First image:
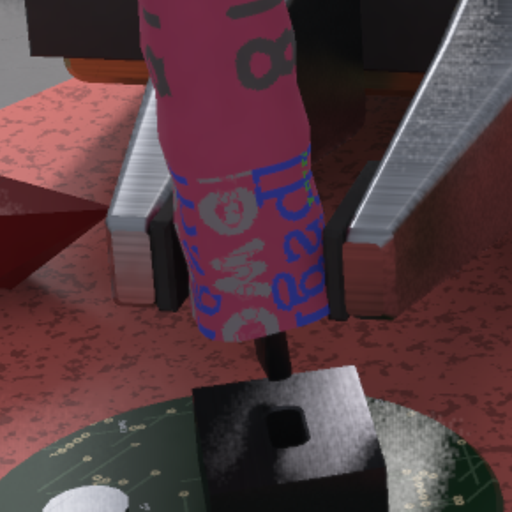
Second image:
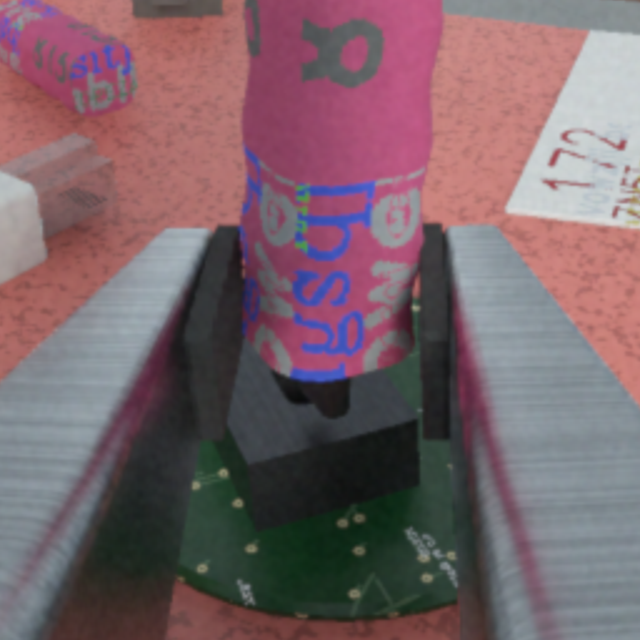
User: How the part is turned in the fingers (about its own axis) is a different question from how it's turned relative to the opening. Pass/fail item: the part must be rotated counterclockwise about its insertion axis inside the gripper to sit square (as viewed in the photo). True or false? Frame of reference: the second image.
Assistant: False
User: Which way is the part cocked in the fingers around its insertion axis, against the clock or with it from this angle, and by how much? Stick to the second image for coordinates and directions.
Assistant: Against the clock, 30°
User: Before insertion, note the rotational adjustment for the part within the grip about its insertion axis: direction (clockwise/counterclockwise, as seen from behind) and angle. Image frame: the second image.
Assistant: Clockwise, 30°
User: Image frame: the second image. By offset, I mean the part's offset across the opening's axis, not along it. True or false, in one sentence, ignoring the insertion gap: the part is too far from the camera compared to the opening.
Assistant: False, it is not too far from the camera.
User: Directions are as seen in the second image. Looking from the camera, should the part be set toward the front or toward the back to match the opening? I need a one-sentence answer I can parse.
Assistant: It should be set toward the back.
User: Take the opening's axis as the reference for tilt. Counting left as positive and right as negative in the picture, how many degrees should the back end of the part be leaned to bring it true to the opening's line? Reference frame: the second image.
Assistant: 5°
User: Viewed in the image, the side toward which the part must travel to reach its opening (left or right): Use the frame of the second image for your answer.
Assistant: Left
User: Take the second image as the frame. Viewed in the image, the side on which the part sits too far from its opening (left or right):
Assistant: Right
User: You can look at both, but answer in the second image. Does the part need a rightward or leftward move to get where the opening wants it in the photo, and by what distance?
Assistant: Leftward, 2.2 mm
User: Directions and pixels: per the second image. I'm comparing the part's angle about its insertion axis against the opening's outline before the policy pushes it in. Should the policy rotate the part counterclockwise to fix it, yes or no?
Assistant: No.
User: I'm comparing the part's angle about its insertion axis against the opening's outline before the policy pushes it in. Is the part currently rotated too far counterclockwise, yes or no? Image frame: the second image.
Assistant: Yes.
